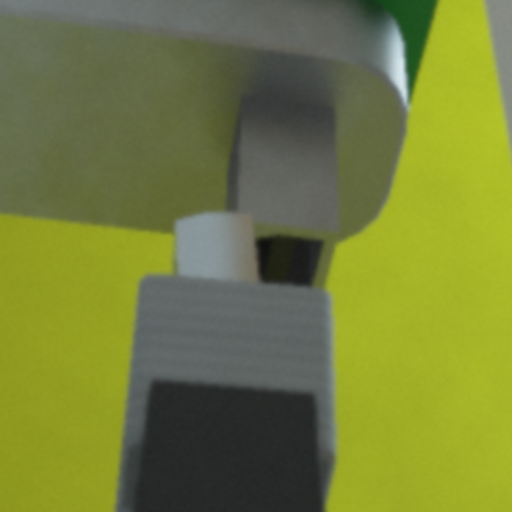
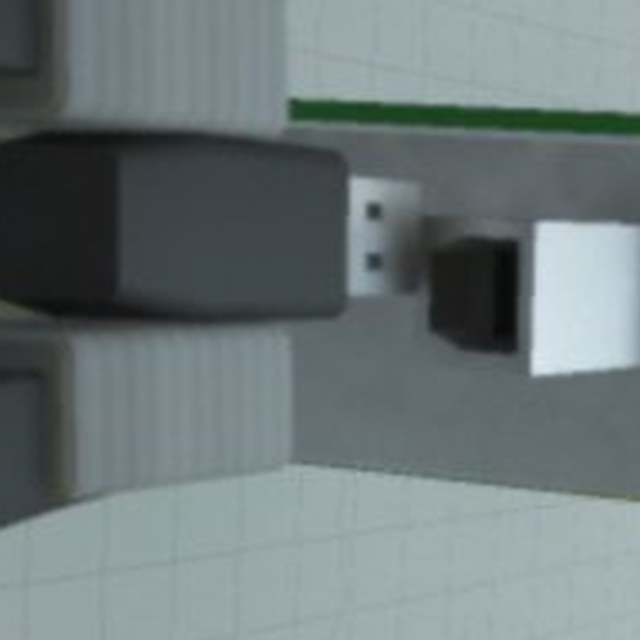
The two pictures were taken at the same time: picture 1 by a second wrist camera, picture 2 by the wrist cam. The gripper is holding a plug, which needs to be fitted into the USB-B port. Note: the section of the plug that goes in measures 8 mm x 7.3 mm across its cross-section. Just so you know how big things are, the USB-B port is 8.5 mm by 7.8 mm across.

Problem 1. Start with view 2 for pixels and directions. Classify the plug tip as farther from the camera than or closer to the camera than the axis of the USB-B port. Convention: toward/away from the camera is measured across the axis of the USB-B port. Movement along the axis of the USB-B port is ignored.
farther
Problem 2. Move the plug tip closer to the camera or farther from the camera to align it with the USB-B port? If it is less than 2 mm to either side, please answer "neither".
closer
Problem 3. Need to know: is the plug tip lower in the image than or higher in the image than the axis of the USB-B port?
higher
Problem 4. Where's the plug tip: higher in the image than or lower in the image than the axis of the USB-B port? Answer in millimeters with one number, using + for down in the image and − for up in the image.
-4
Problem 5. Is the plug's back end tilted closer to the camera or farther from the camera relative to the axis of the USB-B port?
closer
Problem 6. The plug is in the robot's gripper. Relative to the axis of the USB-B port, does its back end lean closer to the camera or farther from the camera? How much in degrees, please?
closer, 5.2 degrees
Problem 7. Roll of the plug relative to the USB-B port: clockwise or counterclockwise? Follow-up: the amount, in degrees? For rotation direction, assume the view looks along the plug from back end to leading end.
counterclockwise, 2.1 degrees
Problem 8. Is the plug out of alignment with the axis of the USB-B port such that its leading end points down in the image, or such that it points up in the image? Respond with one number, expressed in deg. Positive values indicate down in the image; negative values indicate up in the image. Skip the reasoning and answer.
+1.0
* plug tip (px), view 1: (210, 241)
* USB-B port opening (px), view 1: (279, 265)
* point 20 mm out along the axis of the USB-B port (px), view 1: (277, 423)
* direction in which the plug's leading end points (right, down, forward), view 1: [-0.10, -0.59, 0.80]
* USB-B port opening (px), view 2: (473, 294)
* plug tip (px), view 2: (375, 238)
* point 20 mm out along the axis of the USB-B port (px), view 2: (275, 298)
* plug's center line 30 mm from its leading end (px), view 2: (68, 222)
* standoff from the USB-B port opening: 1 mm
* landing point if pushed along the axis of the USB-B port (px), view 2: (389, 238)
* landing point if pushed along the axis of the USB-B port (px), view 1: (210, 230)
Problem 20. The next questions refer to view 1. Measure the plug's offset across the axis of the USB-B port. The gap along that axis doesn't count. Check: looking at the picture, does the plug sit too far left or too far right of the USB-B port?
Too far left
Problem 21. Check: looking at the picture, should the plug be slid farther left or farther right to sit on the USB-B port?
Farther right
